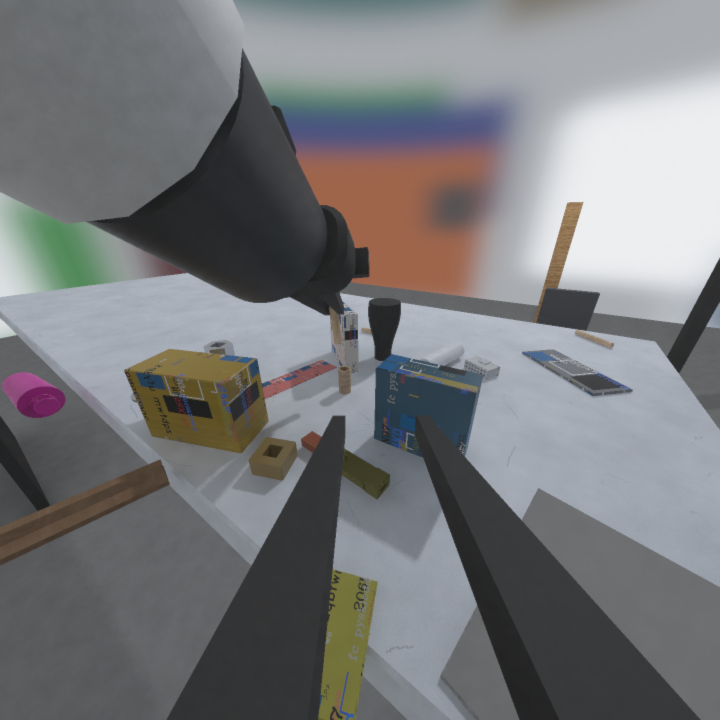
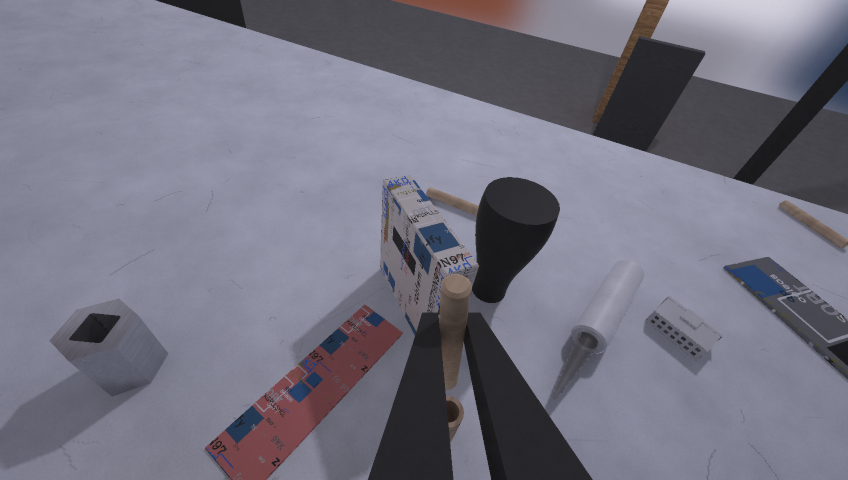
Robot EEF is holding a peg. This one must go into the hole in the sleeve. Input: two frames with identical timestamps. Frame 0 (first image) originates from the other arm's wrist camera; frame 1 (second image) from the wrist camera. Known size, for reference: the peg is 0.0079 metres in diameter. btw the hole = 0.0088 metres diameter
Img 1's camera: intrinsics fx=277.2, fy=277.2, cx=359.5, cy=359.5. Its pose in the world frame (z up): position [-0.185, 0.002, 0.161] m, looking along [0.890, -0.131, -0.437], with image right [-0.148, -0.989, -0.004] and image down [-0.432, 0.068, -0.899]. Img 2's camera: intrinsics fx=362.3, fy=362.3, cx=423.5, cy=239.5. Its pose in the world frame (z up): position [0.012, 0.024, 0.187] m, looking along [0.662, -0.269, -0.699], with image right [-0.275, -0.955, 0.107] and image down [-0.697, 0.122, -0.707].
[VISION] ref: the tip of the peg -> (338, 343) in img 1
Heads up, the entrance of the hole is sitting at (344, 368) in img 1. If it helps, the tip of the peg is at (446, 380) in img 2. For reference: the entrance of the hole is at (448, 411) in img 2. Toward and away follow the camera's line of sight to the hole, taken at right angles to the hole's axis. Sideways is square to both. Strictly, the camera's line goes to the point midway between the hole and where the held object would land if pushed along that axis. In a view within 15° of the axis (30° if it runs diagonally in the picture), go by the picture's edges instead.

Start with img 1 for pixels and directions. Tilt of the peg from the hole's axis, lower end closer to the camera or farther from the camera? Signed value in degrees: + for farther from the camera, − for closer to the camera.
-1

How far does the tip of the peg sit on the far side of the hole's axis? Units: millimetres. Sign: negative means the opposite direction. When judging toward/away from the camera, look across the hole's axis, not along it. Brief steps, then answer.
Img 1: lower end at (338, 343), hole at (344, 368)
Img 2: lower end at (446, 380), hole at (448, 411)
Let g be the gap along the axis, d the offset away from img 1's camera, and s the offset to the right in img 1
s ≈ -4.7 mm
In img 1 it looks 24.7 mm out along the axis: 0.89 g + 0.46 d = 24.7
In img 2 it looks -4.9 mm across the axis (right is positive): -0.6 d + 0.8 s = -4.9
Solving: g = 26.8 mm, d = 1.9 mm
Final answer: +1.9

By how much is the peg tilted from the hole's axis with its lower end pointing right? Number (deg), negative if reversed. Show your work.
Lower end at (338, 343)
30 mm back along its center line: (333, 312)
If it were straight, that would be at (337, 312)
The difference has a component of 3.5 px left
At about 1.1 px/mm, that's 3.5 / 1.1 = 3.2 mm
Its rear end leans asin(3.2 / 30) = 6° that way, so its lower end points right
Final answer: +6

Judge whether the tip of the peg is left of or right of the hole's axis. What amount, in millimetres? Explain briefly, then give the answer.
Lower end at (338, 343), hole at (344, 368)
Gap along the axis ≈ 26.9 mm
Pushed straight in, it lands at (339, 368)
Its miss has a component of 4.7 px left
Scale that way ≈ 1.0 px/mm
Offset = 4.7 / 1.0 = 4.7 mm
Final answer: left, 4.7 mm
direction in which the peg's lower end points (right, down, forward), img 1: [0.11, 0.90, 0.43]
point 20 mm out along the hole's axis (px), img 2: (457, 391)
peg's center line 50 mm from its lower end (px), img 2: (455, 298)
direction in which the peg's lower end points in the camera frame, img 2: [0.00, 0.71, 0.71]
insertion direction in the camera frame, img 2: [-0.11, 0.71, 0.70]
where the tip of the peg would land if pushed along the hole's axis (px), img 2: (436, 408)
